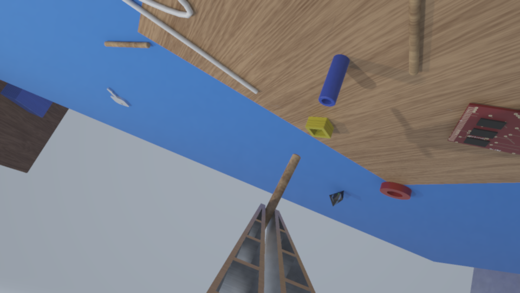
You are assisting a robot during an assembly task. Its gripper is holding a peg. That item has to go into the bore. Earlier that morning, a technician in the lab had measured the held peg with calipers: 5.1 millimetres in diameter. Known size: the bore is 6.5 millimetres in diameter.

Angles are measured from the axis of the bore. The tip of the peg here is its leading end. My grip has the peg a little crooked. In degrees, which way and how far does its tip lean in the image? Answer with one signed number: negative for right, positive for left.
-6.6°
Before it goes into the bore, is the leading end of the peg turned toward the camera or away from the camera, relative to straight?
toward
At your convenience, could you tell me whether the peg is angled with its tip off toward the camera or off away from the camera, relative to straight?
Toward
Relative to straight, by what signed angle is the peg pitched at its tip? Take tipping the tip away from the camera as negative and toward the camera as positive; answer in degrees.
+6.1°
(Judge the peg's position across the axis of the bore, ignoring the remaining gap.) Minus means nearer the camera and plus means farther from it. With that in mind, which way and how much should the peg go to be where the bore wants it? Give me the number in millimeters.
+3.9 mm
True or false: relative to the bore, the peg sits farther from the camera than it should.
False
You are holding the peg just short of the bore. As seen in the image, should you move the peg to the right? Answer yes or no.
Yes
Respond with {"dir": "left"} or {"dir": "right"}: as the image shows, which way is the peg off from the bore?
{"dir": "left"}
